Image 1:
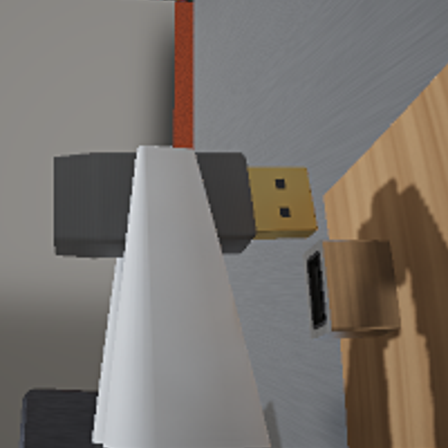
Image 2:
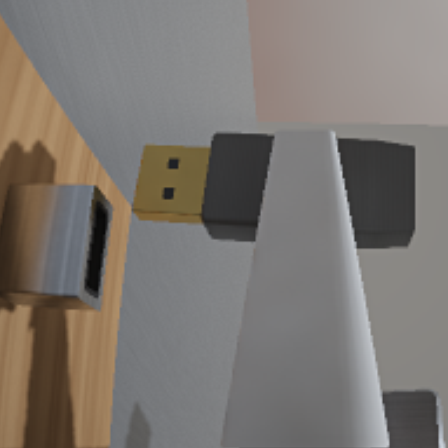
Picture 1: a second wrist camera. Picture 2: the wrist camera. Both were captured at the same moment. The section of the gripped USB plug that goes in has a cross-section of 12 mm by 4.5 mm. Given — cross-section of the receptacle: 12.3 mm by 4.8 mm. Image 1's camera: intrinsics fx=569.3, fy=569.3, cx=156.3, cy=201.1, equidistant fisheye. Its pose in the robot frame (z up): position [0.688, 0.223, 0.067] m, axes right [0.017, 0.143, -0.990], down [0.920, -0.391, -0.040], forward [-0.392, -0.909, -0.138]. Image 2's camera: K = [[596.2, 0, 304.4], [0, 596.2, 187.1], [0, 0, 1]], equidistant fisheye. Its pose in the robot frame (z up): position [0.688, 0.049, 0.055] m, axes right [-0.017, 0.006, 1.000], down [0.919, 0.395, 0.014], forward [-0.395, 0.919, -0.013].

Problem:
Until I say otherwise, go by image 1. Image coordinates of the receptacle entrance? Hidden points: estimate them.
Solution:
(316, 290)

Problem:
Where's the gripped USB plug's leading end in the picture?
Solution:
(308, 202)

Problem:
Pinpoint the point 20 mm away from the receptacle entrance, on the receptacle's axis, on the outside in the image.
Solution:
(211, 290)

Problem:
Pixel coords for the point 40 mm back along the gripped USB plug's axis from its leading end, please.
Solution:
(79, 206)

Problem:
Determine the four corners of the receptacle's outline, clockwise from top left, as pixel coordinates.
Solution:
(308, 262), (318, 254), (325, 320), (314, 326)

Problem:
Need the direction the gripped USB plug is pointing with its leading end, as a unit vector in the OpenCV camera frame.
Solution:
[0.99, -0.02, 0.14]

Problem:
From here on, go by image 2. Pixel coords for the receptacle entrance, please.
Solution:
(96, 249)

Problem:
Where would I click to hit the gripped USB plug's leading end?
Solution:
(141, 182)

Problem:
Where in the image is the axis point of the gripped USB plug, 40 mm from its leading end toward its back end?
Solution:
(385, 195)

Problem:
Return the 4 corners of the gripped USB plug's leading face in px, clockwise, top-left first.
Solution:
(144, 143), (150, 155), (138, 220), (131, 210)

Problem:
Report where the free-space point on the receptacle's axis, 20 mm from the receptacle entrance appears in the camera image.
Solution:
(230, 253)

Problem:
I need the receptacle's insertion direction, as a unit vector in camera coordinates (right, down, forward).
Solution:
[-1.00, -0.01, 0.01]

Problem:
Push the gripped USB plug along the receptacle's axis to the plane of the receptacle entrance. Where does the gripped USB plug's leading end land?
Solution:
(123, 181)

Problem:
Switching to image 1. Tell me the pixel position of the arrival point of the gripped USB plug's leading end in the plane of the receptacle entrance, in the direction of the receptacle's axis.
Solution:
(324, 203)

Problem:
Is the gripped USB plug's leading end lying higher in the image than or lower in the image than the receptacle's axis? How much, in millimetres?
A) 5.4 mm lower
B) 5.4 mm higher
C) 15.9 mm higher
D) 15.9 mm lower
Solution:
C

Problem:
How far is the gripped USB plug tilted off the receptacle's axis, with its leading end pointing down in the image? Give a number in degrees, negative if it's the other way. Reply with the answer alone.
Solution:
-3

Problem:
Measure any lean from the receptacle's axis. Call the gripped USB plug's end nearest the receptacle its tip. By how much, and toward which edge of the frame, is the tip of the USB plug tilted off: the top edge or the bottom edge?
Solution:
3° toward the top edge

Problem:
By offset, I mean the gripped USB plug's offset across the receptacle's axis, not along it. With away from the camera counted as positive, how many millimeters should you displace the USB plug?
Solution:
2.5 mm

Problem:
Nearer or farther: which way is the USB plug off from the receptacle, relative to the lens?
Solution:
Nearer

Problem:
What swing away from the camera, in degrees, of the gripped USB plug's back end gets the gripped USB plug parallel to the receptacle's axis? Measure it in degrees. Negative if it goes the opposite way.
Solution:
0

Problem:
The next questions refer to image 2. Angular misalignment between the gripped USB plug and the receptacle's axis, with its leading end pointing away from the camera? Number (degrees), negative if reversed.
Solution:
2
